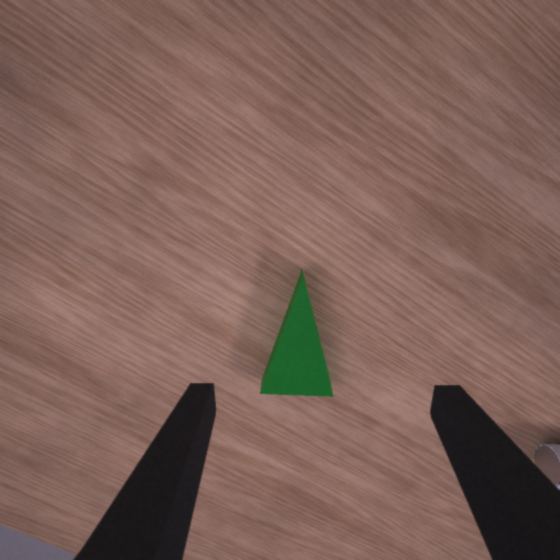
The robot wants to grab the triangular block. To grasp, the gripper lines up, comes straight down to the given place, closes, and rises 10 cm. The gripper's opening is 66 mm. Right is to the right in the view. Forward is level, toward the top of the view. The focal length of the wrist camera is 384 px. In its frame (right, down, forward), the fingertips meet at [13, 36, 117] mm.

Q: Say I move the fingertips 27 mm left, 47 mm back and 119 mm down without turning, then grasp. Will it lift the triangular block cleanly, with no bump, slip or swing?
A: No
